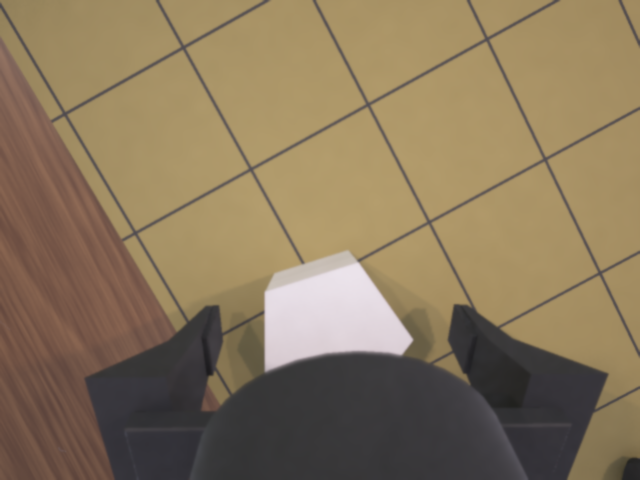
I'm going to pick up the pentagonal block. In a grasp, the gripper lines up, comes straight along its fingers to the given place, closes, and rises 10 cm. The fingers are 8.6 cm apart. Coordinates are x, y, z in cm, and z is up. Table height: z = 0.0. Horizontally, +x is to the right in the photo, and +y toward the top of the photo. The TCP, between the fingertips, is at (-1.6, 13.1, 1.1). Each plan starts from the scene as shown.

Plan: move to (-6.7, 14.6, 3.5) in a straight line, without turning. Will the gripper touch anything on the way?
Yes.

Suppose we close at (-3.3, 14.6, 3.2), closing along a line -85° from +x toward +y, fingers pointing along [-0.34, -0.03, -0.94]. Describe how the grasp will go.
It's held firmly, and lifts cleanly.

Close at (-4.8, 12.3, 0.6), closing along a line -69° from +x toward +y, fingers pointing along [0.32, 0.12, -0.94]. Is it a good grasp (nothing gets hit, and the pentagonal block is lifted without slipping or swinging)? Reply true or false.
false

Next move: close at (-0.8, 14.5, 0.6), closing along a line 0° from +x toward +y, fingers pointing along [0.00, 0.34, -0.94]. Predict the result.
It's held firmly, and lifts cleanly.

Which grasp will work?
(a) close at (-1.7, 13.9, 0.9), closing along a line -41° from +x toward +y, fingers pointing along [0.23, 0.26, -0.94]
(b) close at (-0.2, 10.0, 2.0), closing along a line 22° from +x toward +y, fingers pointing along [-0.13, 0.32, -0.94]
(a)

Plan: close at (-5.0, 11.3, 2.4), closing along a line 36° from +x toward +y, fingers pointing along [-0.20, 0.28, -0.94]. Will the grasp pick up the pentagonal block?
No
